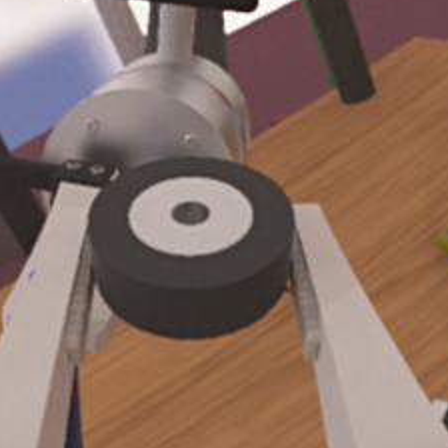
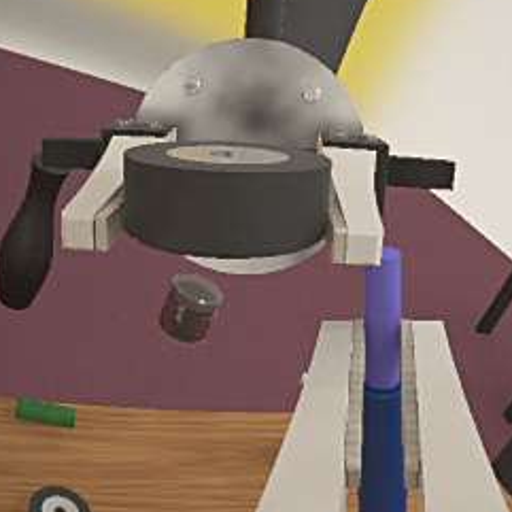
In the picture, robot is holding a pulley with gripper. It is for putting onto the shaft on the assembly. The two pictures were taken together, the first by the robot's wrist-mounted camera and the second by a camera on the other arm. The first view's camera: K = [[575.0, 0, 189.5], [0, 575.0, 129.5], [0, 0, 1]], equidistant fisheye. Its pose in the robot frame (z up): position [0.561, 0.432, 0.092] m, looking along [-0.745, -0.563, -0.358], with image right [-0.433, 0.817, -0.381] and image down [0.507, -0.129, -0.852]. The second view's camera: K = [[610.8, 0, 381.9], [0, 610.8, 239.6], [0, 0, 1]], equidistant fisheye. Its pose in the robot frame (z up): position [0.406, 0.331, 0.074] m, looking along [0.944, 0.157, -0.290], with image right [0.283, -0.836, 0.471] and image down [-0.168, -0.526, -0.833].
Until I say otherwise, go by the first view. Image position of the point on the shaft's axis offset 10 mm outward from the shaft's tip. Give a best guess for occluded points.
(42, 236)
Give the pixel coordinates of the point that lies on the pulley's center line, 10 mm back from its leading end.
(191, 226)
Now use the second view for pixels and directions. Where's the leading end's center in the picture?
(224, 229)
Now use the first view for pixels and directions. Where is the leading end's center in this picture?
(191, 268)
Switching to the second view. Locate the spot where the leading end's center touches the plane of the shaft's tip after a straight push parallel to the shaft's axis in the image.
(227, 260)
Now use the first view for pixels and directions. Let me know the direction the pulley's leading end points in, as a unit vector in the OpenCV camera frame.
[0.02, 0.86, 0.50]
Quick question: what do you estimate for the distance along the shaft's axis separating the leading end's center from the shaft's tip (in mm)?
5.9 mm
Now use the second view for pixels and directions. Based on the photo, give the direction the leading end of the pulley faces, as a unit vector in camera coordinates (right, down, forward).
[-0.10, 0.96, 0.26]
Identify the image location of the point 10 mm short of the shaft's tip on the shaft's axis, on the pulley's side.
(382, 199)
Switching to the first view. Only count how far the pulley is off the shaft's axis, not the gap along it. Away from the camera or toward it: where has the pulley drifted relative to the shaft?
Toward it
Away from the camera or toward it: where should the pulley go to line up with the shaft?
Away from it
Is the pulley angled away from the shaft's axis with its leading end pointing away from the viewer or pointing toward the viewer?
Away
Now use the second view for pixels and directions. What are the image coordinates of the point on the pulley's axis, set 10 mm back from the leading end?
(227, 171)
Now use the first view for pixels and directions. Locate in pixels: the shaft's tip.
(45, 277)
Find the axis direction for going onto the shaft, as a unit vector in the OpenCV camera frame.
[-0.09, 0.89, 0.44]
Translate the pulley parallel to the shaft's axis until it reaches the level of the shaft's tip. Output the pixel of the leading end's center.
(188, 291)
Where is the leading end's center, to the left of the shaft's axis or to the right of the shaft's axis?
Right
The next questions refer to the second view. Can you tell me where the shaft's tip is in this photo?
(382, 253)
